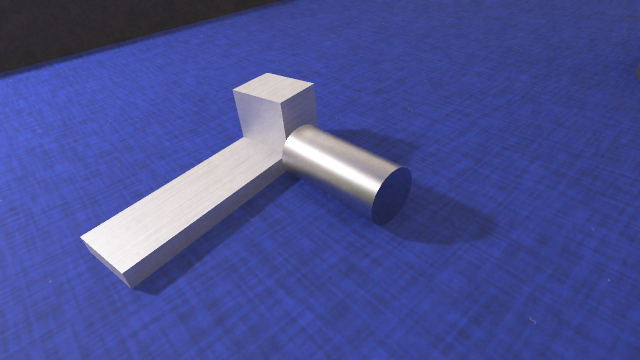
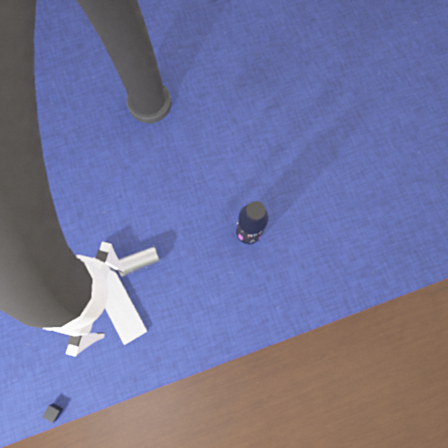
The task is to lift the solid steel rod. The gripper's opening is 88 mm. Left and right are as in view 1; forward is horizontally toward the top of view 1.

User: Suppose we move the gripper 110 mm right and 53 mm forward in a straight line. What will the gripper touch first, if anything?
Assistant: Nothing
